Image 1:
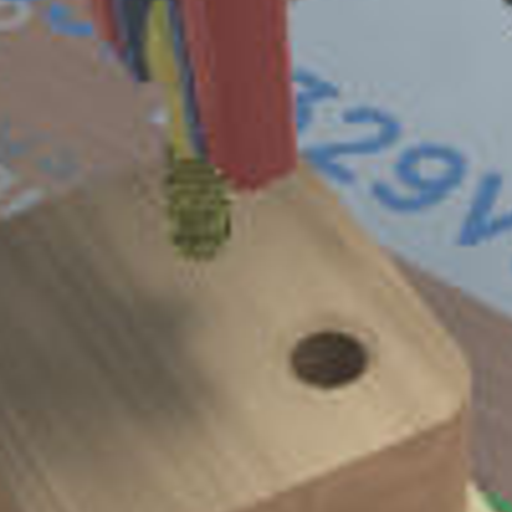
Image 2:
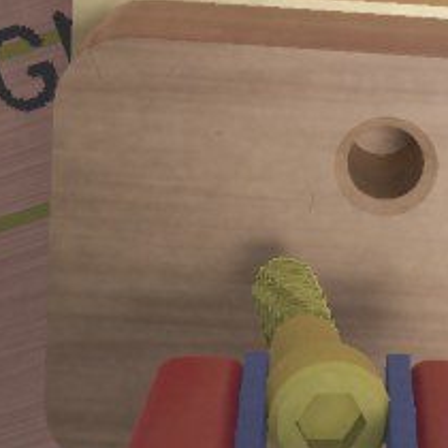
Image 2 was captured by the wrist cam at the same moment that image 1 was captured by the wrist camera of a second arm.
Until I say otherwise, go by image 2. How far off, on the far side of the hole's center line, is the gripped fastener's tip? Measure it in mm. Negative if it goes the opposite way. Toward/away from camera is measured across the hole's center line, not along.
7.9
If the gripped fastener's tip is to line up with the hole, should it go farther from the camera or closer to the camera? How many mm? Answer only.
7.9 mm closer
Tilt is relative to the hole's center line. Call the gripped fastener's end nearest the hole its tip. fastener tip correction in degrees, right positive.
8.4
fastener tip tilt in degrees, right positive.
-8.4
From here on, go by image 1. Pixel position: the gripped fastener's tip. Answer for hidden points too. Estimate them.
x=197, y=238
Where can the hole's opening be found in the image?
x=328, y=350
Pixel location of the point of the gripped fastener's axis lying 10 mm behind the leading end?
x=199, y=167
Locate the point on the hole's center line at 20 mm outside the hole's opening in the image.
x=323, y=194
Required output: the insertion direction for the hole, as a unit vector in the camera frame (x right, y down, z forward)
[0.01, 0.67, 0.74]
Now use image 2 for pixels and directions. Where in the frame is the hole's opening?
x=386, y=166
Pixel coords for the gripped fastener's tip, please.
x=284, y=287
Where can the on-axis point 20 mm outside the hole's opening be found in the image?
x=392, y=233
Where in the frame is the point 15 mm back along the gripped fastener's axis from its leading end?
x=306, y=350
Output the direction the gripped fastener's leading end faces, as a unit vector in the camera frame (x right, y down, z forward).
[-0.14, -0.23, 0.96]
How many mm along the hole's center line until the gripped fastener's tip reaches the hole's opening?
11.4 mm
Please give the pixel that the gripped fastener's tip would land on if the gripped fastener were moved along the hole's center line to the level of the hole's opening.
x=288, y=246
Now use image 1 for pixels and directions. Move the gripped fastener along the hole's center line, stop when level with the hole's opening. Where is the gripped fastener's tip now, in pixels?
x=204, y=324
